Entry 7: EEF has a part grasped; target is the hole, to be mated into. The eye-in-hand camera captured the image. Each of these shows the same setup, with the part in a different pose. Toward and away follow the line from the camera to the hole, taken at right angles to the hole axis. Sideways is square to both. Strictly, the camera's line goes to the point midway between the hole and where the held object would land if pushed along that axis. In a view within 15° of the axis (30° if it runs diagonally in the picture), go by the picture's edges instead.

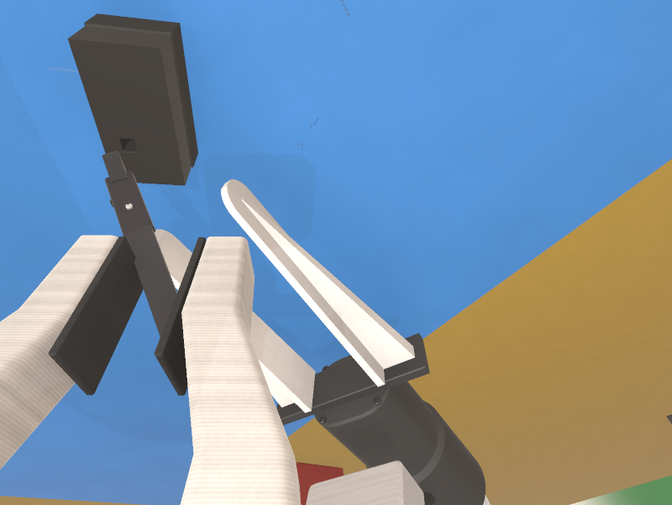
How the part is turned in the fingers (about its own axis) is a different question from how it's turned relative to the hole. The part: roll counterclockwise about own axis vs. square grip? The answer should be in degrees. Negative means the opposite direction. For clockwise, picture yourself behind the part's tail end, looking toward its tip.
-3

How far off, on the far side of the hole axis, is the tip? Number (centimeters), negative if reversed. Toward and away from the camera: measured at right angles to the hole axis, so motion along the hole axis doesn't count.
-0.23

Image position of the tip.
[112, 157]

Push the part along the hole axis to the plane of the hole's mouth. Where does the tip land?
[125, 136]

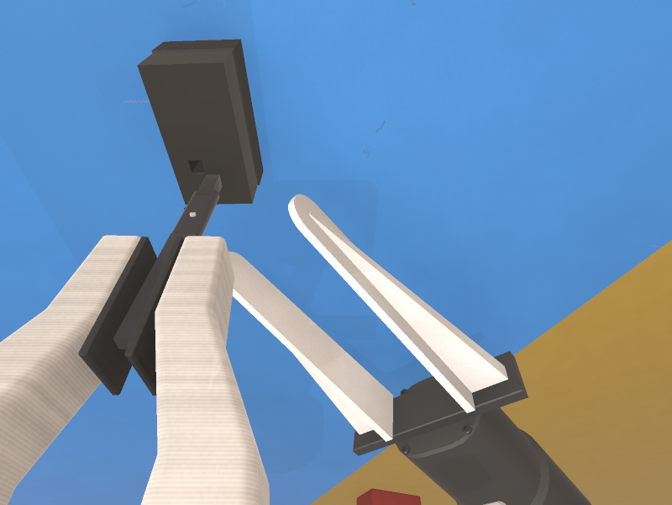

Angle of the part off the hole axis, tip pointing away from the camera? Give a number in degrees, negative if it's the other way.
+2

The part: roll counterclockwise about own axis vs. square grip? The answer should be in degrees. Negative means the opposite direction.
+1

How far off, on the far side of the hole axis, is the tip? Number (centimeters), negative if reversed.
+0.06

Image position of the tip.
[215, 178]

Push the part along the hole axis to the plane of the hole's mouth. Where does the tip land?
[215, 178]

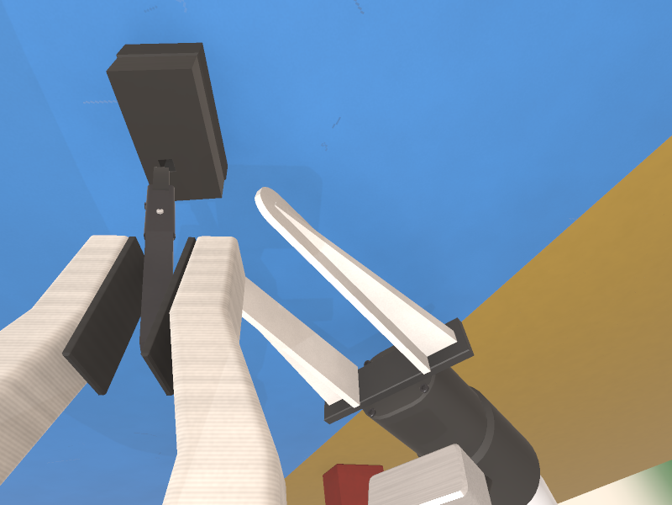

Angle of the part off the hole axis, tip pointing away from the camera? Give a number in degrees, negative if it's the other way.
+5

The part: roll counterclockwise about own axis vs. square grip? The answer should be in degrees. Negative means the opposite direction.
-13

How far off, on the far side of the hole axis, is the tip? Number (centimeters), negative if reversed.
-0.28

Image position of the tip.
[161, 171]

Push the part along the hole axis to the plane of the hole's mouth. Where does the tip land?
[166, 158]

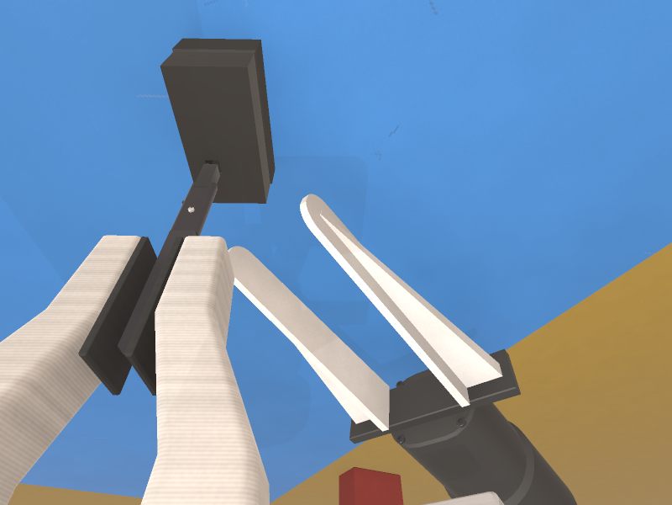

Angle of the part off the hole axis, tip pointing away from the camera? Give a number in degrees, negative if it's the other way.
0

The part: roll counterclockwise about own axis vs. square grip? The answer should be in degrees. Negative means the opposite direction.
0

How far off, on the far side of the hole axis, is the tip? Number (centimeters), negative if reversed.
0.00

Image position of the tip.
[212, 168]

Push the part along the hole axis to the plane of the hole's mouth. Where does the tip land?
[213, 166]

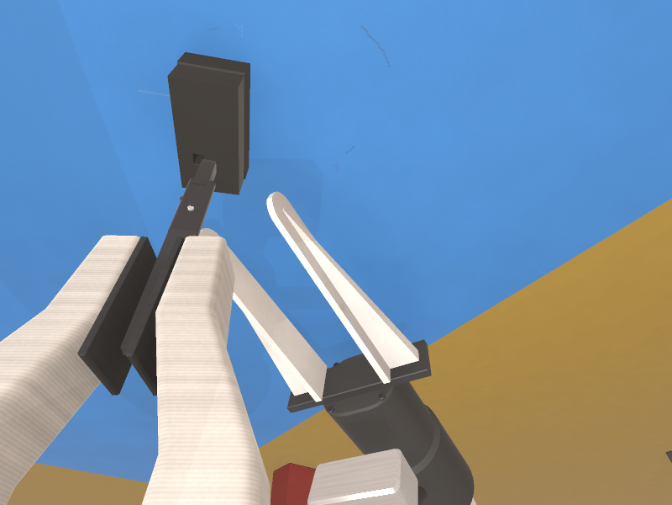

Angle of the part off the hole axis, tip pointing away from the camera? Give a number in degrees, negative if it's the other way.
-1

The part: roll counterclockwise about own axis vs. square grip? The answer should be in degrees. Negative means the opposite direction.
-10

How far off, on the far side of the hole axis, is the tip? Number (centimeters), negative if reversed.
-1.89

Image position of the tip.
[209, 164]

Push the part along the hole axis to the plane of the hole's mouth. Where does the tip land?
[226, 127]

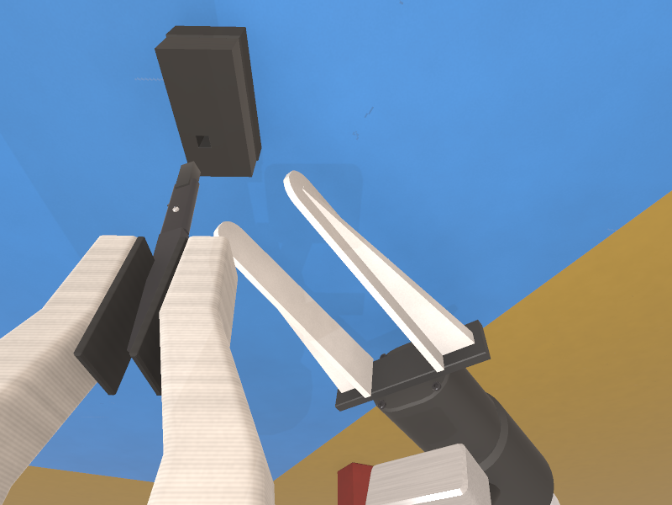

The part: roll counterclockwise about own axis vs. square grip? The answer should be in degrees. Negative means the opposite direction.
+16

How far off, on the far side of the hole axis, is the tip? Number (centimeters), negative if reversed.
-0.23

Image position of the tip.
[191, 166]

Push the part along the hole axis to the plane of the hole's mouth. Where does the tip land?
[206, 137]
